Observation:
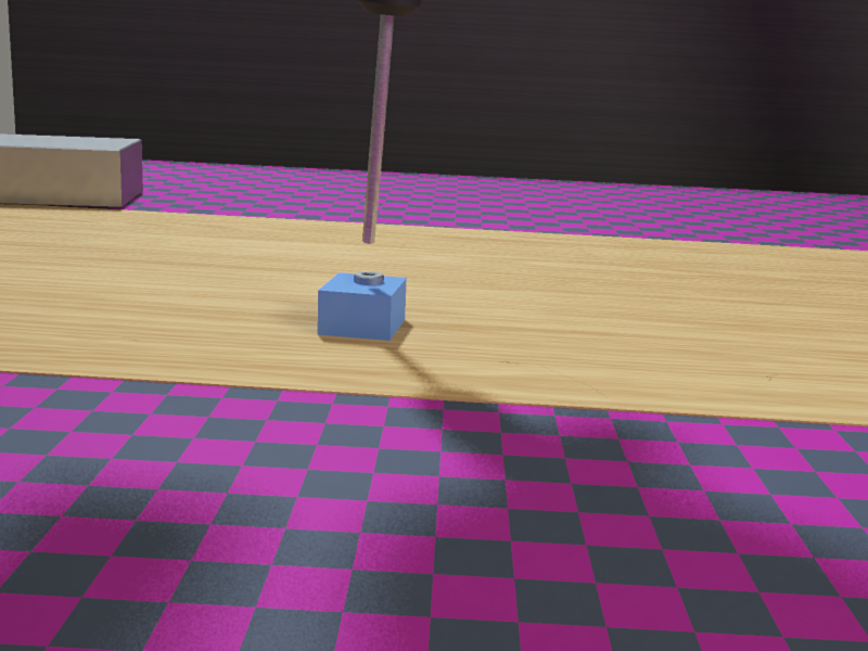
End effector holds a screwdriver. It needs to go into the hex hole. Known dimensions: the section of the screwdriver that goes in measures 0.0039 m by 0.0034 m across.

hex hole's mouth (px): (368, 274)
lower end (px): (368, 242)
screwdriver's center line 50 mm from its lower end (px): (382, 73)
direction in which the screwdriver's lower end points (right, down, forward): [-0.10, 0.94, 0.33]
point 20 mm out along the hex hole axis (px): (370, 209)
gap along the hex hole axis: 10 mm
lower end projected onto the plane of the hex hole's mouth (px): (367, 275)
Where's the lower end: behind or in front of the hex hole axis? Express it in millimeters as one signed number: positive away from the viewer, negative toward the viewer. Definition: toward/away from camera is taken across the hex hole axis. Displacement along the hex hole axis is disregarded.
-2
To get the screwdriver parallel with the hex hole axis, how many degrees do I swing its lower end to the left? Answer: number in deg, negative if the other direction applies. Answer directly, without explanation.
-3
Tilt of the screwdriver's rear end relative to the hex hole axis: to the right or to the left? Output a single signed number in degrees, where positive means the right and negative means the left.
+3
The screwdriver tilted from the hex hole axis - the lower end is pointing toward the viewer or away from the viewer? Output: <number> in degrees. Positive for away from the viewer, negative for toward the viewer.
+4
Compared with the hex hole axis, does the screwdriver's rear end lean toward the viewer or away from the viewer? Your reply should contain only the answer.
toward
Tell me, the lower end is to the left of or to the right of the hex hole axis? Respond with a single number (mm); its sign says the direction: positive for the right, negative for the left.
0
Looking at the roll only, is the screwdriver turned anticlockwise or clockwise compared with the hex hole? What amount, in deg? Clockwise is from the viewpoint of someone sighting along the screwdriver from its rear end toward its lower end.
Can't tell exactly from this view: probably between 28° clockwise and 12° anticlockwise. A closer look or another angle would help.
